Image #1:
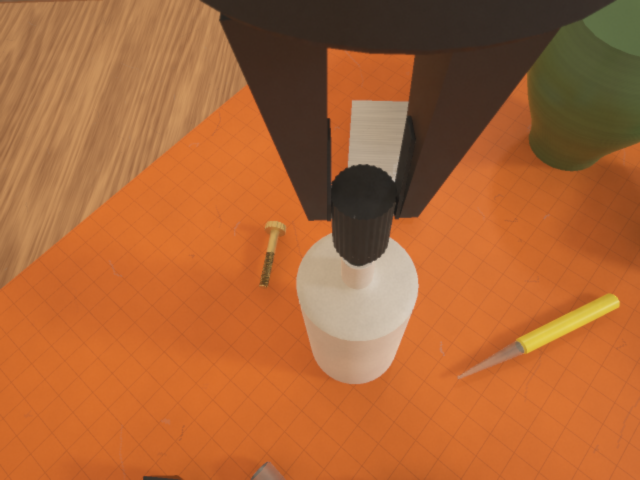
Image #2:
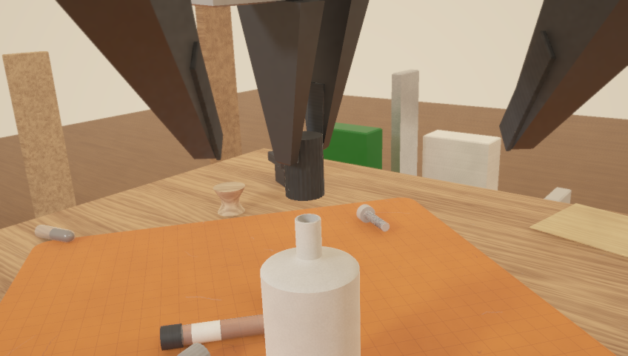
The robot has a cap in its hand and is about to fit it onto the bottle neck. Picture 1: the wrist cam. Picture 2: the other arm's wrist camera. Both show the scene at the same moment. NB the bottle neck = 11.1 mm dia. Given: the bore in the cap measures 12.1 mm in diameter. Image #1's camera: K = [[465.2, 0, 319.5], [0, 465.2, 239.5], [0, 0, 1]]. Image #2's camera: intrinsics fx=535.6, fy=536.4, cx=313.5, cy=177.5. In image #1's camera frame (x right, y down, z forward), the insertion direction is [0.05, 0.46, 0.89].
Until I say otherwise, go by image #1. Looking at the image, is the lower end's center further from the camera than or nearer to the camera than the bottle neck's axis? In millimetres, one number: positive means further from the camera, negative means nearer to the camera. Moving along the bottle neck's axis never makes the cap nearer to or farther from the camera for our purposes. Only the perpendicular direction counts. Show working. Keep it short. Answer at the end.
Image #1: lower end at (360, 238), bottle neck at (358, 253)
Image #2: lower end at (305, 194), bottle neck at (307, 218)
Let g be the gap along the axis, d the offset away from image #1's camera, and s the offset to the right in image #1
s ≈ 0.4 mm
In image #1 it looks 4.2 mm out along the axis: 0.44 g + 0.9 d = 4.2
In image #2 it looks 10.0 mm out along the axis: 0.93 g - 0.25 d - 0.28 s = 10.0
Solving: g = 10.7 mm, d = -0.6 mm
Answer: -0.6
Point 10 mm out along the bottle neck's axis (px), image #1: (359, 238)
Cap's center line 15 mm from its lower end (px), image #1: (362, 212)
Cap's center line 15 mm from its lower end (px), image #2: (303, 159)
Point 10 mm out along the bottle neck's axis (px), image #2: (306, 196)
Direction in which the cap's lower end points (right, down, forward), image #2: [0.04, 0.95, 0.30]
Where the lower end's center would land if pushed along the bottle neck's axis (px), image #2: (306, 218)
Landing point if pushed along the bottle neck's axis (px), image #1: (359, 254)
